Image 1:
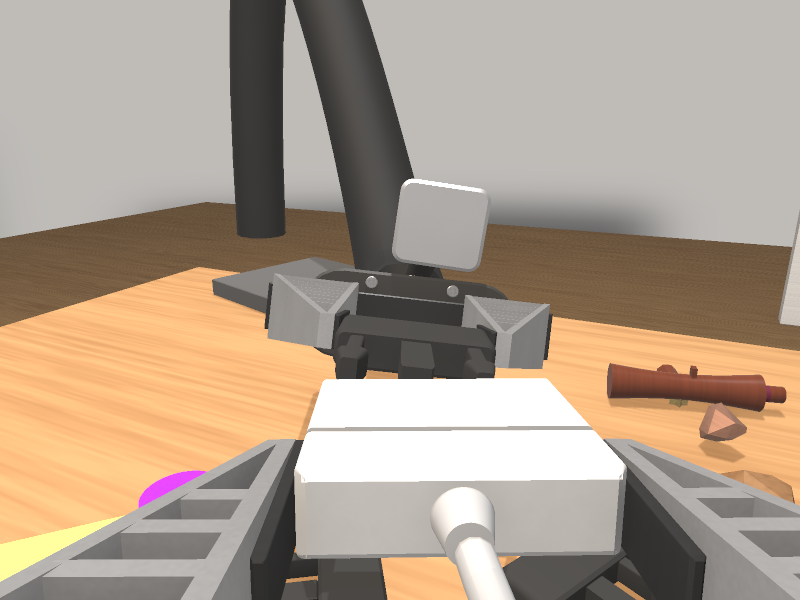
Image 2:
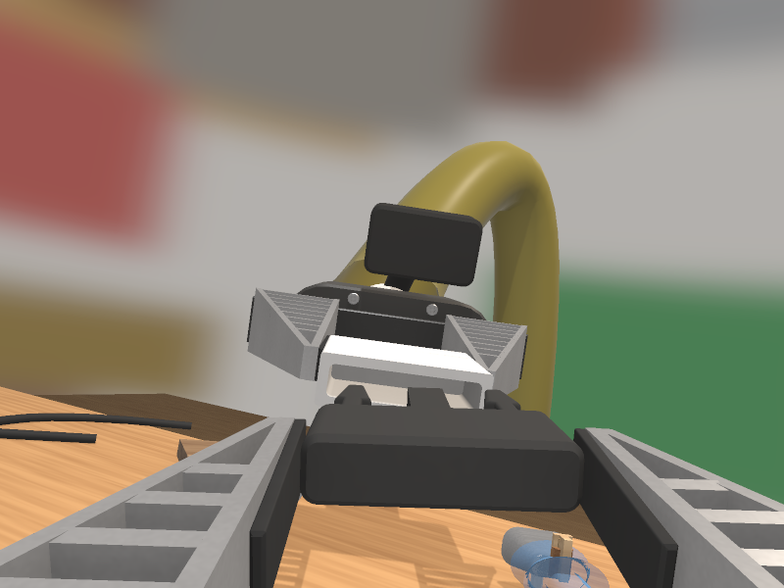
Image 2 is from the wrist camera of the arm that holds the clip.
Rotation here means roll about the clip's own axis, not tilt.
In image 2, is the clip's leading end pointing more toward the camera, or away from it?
away
